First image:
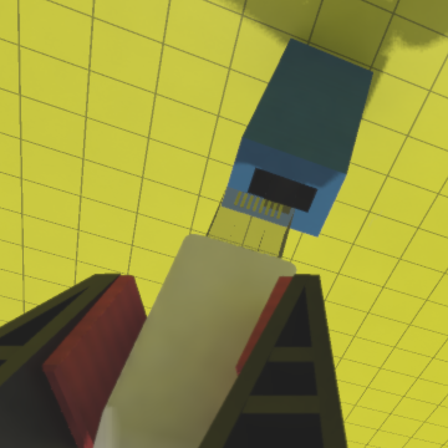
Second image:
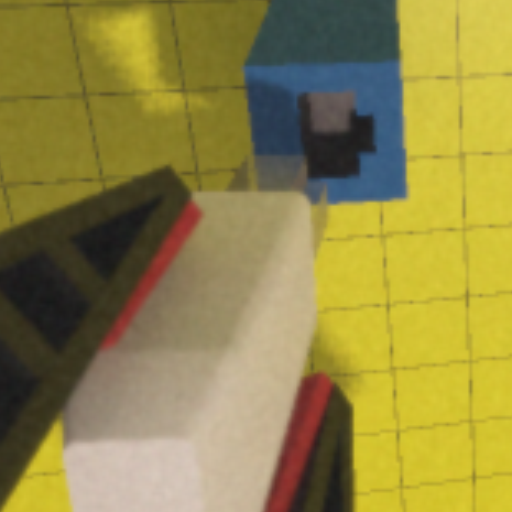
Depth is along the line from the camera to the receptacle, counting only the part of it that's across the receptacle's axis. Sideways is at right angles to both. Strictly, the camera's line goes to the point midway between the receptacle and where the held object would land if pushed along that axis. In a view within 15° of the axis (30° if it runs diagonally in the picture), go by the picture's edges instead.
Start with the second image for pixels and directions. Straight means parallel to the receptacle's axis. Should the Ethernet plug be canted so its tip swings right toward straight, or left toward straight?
Left
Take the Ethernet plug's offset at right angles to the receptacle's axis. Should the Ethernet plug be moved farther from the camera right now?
No
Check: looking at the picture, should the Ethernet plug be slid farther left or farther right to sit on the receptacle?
Farther right
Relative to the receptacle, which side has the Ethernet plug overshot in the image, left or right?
Left
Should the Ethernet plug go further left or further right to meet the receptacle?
right
